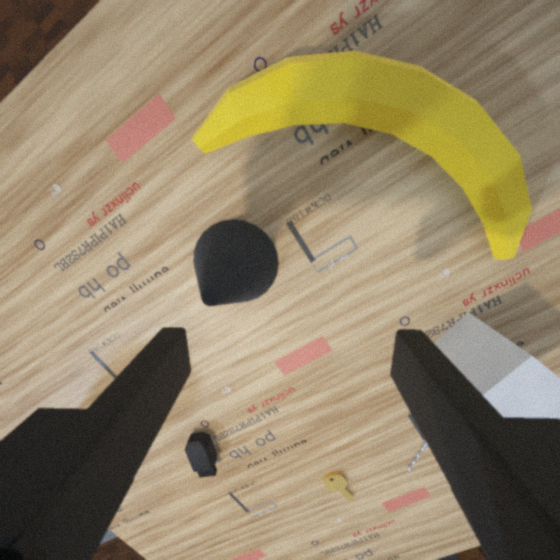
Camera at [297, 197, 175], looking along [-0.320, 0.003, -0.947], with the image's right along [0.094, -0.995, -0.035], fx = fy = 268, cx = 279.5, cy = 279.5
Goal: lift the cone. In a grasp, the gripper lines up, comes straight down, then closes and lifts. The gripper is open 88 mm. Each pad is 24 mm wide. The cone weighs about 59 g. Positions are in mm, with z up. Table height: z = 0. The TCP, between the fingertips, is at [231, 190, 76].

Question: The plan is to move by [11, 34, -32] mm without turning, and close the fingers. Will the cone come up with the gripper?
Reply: Yes.
